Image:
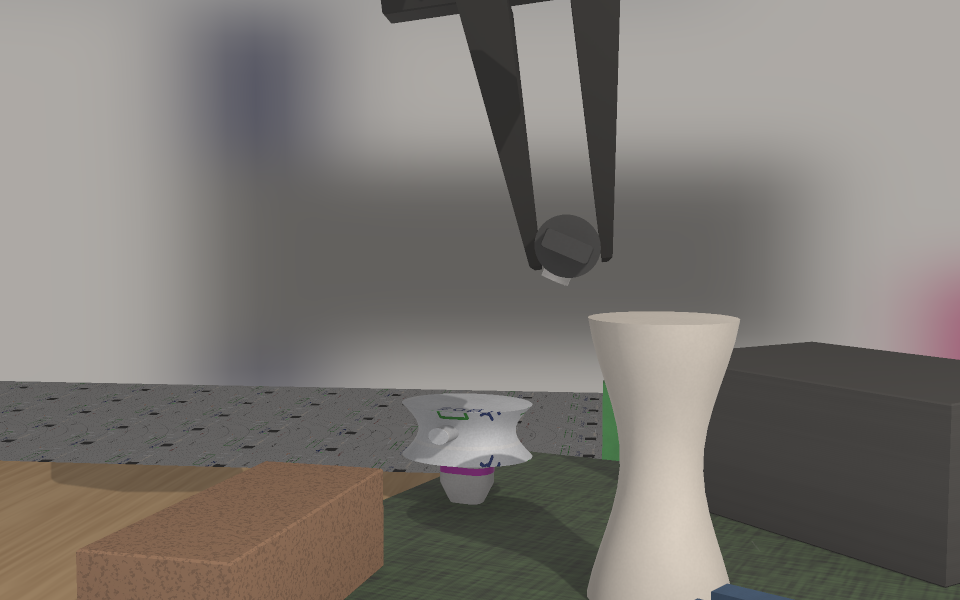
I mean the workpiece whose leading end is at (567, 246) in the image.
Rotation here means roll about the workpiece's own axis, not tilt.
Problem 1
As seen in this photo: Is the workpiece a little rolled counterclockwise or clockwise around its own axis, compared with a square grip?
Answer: Clockwise
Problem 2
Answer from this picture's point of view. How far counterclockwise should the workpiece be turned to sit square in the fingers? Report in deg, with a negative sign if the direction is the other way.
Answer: 30
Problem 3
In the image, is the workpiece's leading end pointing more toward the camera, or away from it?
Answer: Toward
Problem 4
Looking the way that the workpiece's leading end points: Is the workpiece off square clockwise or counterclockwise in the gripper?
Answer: Counterclockwise
